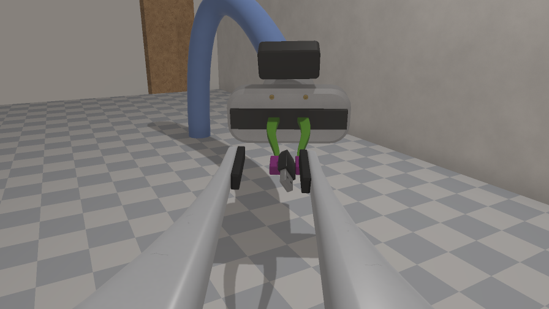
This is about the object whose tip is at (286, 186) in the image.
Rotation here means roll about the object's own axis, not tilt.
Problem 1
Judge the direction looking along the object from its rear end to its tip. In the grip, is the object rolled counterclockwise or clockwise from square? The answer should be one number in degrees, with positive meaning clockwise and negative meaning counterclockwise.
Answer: 27

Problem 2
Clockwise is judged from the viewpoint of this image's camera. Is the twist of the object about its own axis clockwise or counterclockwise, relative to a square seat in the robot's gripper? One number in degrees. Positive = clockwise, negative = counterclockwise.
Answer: -27
